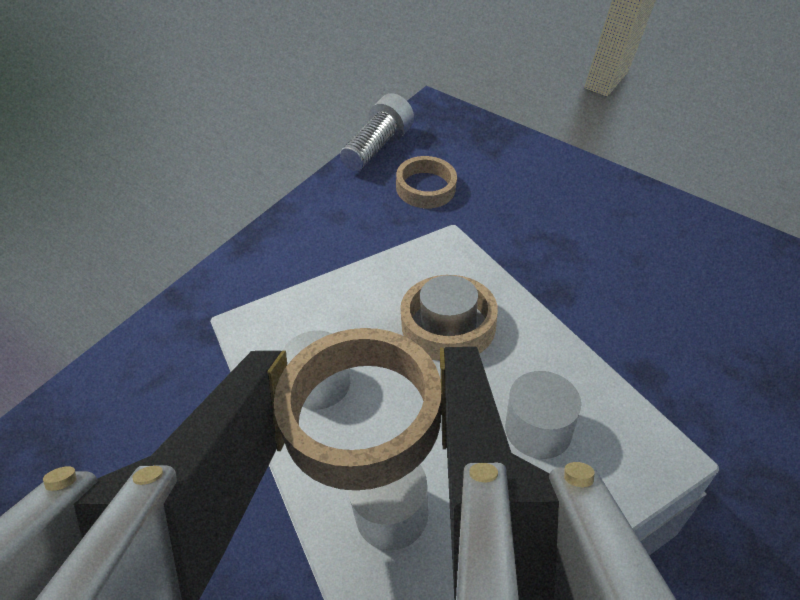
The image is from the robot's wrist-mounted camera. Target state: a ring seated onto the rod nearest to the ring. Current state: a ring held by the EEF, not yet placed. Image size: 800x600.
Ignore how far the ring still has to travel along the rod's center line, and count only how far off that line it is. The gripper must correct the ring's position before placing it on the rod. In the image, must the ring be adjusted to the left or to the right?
To the right

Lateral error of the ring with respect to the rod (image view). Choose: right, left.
Left

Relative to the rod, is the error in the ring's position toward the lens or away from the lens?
Away from the lens

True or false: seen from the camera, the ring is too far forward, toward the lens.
False
